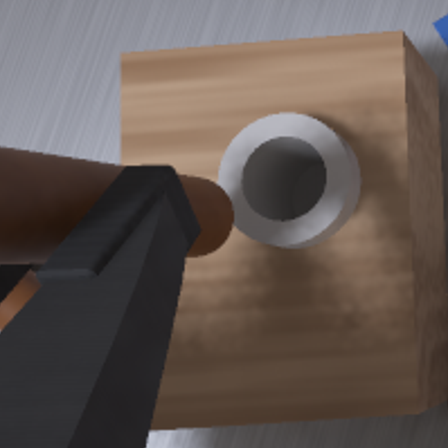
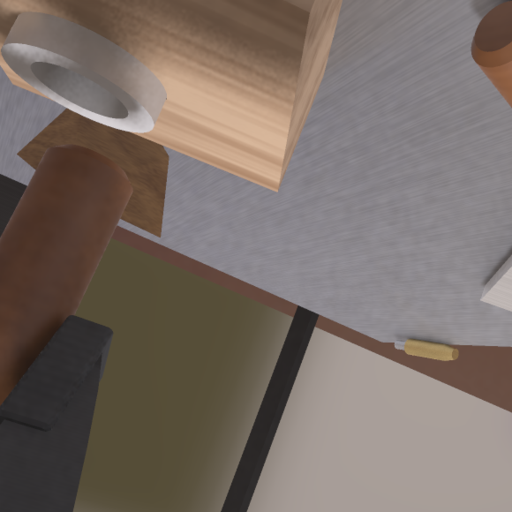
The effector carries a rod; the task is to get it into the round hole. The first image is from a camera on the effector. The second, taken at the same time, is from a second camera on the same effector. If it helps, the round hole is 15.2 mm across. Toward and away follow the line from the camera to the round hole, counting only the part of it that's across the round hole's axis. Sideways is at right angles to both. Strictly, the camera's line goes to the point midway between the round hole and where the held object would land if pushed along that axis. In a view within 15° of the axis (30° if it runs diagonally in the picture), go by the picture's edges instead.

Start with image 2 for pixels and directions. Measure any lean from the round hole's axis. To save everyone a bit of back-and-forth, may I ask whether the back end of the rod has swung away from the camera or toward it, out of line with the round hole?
Toward

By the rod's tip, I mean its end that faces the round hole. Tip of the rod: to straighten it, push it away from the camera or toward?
Toward

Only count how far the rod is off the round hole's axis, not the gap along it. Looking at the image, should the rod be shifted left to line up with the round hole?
Yes

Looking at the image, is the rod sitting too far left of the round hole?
No

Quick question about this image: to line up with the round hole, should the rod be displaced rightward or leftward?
It should be displaced leftward.

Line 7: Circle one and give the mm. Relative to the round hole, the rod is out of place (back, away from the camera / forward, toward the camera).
Forward, toward the camera, 10.1 mm

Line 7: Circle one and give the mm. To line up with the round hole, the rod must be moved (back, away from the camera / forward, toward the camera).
Back, away from the camera, 10.1 mm

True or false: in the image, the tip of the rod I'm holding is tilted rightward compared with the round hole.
True
